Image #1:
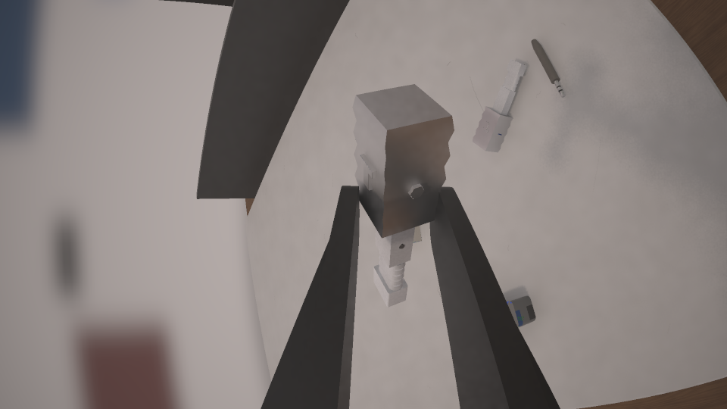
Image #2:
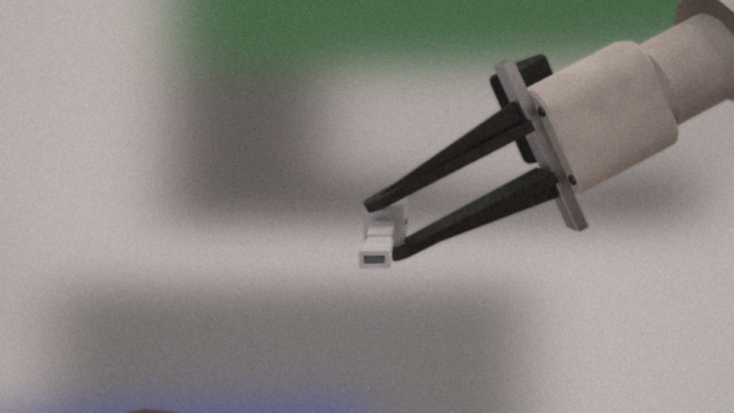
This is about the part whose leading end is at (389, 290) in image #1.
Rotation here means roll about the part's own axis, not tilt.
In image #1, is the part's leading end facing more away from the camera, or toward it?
Away

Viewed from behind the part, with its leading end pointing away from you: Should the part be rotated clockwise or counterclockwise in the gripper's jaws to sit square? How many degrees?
Clockwise, 24°

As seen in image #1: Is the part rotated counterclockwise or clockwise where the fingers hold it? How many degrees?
Counterclockwise, 24°
